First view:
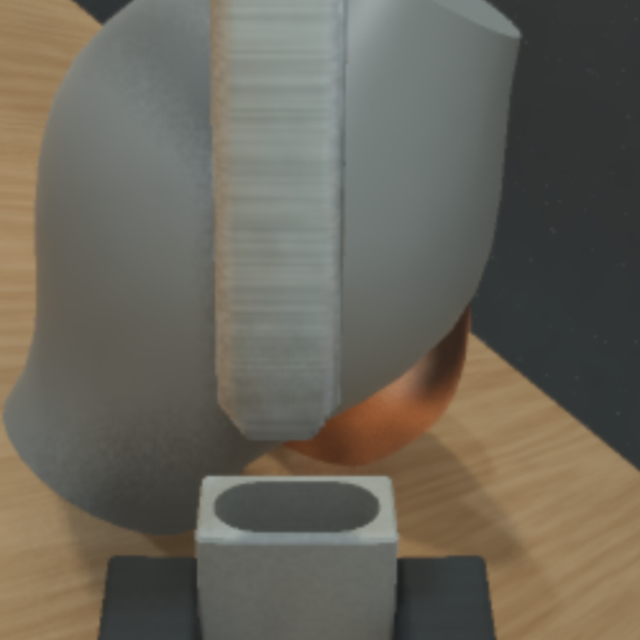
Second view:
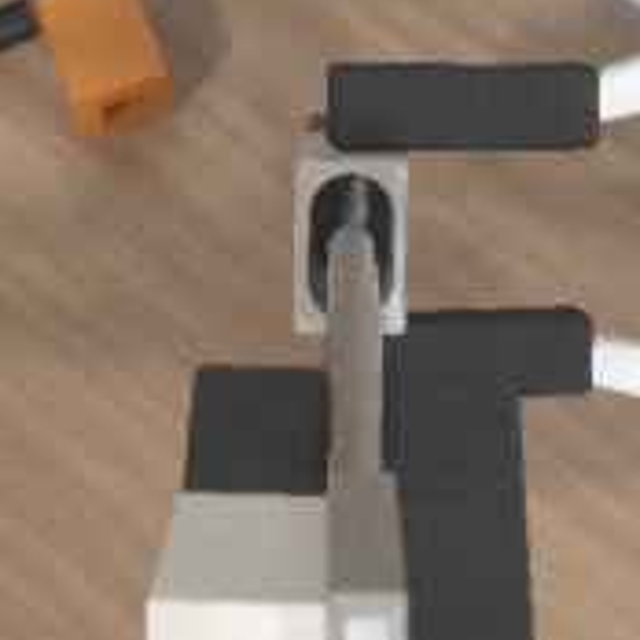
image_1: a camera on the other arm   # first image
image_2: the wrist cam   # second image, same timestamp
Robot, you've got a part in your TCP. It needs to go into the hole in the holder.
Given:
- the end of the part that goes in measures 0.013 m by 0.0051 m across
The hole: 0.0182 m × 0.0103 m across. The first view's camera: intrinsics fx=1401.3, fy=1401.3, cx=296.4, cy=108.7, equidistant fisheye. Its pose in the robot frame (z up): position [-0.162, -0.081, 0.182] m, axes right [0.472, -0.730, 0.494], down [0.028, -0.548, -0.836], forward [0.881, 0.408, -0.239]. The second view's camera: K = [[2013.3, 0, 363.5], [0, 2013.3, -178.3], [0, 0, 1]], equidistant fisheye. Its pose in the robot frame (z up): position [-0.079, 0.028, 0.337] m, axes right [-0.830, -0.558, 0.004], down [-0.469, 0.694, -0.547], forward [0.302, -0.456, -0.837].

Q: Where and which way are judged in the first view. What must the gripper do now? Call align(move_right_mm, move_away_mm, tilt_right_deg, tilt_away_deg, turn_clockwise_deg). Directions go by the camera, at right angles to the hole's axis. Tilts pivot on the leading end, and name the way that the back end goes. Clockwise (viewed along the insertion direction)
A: align(1.8, 0.0, 0, 0, 0)
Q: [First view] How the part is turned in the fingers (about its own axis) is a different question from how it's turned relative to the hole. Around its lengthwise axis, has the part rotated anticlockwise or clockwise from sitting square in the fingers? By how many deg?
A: 0°
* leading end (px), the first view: (279, 433)
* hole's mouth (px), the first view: (296, 506)
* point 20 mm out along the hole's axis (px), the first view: (296, 343)
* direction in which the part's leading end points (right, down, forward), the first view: [0.00, 0.96, 0.29]
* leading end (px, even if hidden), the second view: (350, 275)
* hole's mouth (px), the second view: (351, 248)
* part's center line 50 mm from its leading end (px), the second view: (353, 363)
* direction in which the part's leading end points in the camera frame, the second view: [-0.01, 0.06, 1.00]
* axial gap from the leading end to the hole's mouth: 9.3 mm
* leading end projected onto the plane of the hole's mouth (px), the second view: (350, 263)
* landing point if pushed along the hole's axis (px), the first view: (280, 506)
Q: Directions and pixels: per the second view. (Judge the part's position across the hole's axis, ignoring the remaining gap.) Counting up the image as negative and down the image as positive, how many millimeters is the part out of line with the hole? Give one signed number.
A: +1.8 mm
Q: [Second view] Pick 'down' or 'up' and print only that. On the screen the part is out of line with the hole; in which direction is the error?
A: down
